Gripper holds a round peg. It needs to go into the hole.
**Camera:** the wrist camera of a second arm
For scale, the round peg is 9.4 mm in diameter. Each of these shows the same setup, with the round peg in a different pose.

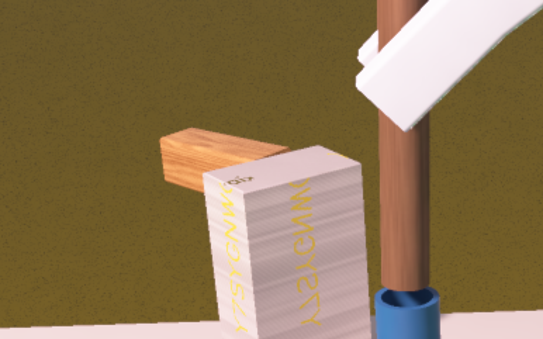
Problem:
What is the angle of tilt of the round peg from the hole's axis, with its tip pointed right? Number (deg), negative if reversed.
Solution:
-2
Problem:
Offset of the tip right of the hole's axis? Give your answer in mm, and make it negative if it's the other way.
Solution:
0
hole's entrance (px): (407, 296)

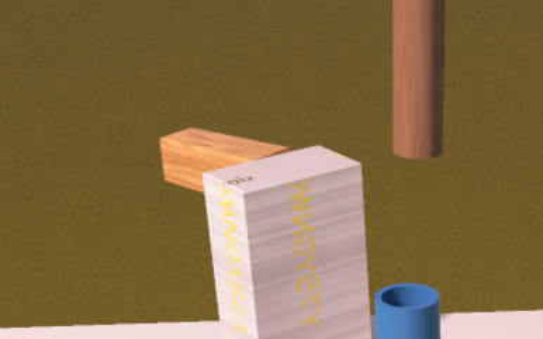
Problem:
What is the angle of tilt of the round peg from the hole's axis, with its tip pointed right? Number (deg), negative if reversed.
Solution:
-3
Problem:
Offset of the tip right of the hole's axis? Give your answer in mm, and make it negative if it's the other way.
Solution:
3
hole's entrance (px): (407, 296)

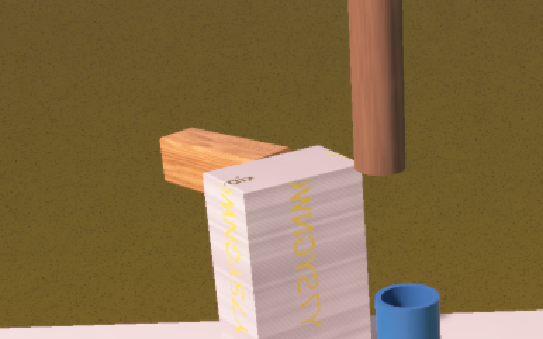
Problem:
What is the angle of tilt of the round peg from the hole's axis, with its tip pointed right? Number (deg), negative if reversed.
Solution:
-1
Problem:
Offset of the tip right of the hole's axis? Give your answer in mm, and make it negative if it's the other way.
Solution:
-4
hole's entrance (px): (407, 296)

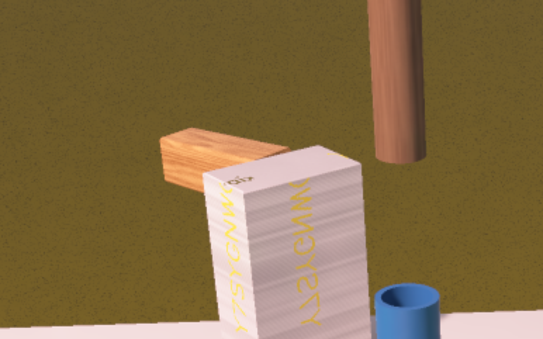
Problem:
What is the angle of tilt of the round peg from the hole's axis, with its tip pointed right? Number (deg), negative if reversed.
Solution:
0
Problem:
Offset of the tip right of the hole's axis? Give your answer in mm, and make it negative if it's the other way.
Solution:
0
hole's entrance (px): (407, 296)
